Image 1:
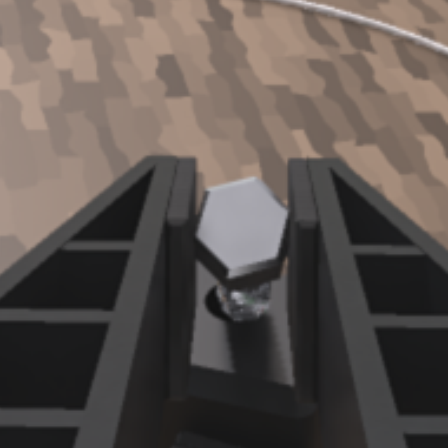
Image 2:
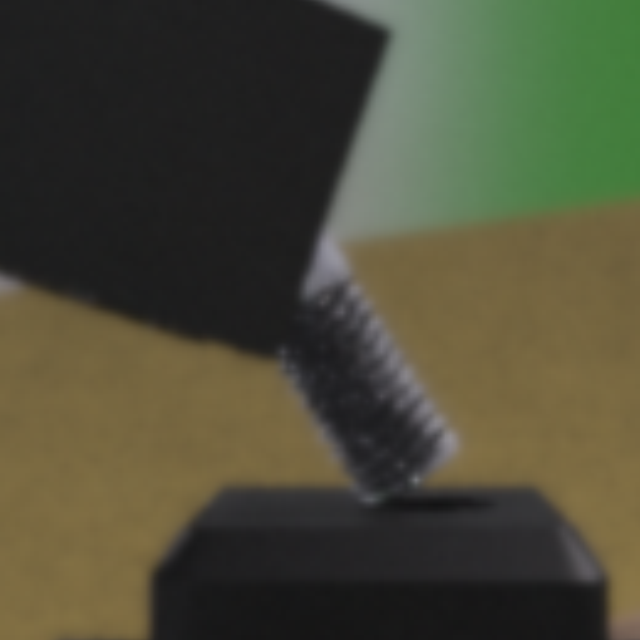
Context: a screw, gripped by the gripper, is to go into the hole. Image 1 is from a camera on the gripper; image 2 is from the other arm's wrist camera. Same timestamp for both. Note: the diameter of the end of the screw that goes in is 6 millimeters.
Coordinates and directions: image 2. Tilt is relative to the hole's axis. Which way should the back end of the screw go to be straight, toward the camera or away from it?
Away from the camera, by 9°.
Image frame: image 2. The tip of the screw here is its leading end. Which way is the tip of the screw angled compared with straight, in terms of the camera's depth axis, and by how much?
Away from the camera, 9°
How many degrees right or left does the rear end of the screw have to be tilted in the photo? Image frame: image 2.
31° right.
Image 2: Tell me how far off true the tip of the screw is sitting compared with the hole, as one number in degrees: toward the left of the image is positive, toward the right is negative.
-31°
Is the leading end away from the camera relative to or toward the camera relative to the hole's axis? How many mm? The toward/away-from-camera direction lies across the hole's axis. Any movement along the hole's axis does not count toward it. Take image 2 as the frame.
toward, 1.5 mm
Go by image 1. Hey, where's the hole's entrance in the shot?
(234, 301)
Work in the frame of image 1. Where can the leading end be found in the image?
(244, 297)
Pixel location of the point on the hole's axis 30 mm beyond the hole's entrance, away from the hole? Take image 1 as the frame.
(234, 75)
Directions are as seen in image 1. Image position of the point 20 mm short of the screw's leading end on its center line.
(242, 235)
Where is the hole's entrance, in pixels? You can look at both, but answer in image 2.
(426, 503)
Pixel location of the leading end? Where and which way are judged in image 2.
(411, 474)
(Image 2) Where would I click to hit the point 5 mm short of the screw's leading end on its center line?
(358, 389)
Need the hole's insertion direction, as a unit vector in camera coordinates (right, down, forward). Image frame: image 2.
[0.00, 1.00, -0.10]
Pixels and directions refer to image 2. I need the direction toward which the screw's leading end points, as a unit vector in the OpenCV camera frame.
[0.52, 0.85, 0.05]
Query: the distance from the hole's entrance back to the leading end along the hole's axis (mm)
1.6 mm
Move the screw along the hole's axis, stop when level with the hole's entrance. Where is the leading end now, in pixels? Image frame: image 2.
(411, 506)
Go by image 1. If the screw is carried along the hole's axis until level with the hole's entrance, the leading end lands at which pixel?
(244, 308)
